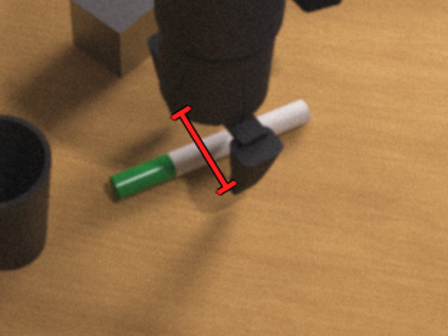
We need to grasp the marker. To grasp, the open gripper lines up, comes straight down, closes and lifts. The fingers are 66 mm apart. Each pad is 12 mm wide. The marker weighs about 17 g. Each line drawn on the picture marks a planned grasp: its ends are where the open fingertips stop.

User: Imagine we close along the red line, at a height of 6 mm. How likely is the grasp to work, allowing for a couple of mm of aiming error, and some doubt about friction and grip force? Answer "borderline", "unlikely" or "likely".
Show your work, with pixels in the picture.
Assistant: Open fingertips: [180, 113] and [226, 187]
Way in: clear.
The fingers overlap it by 10 mm from their tips.
Width at the pads: 16 mm
Once gripped, the pads press on it head-on.
Weight: about 17 g
Center of mass: [211, 148], 5 mm horizontally from the middle of where it's gripped
The pads can hold that.
Answer: likely
